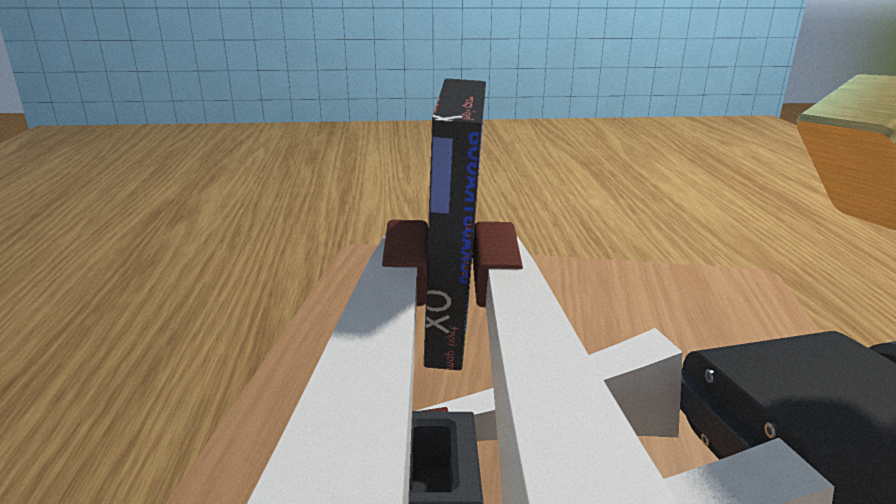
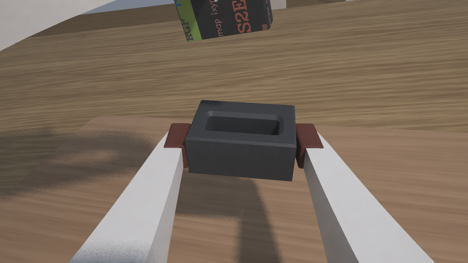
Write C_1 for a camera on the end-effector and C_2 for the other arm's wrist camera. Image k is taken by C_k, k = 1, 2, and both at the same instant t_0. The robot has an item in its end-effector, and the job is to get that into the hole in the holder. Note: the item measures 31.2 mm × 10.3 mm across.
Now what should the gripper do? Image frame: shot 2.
Swing the item's tail end 13.0 degrees to the right, pivoting on its tip. Turn it 5.6 degrees anticlockwise, as seen from its tail end. Shift the item 5.1 mm to the right and 3.3 mm further from the camera. Then slide it straight in.
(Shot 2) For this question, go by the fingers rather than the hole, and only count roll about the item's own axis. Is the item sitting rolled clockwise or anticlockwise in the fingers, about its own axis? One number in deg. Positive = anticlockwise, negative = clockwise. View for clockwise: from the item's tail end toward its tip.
-5.6
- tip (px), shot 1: (447, 332)
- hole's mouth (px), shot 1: (431, 452)
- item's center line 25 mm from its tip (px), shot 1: (452, 256)
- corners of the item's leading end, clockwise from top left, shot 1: (434, 298), (468, 301), (462, 371), (422, 367)
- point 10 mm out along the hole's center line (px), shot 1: (432, 424)
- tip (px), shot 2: (229, 30)
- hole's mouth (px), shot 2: (242, 122)
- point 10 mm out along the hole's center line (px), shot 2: (242, 103)
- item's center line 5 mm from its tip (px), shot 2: (226, 17)
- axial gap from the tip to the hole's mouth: 43.1 mm
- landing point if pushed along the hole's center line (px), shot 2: (231, 126)
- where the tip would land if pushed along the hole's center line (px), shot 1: (444, 461)
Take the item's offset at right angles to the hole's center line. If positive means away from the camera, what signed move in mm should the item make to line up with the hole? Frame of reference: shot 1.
+4.6 mm
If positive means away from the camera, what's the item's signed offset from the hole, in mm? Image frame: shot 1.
-4.6 mm
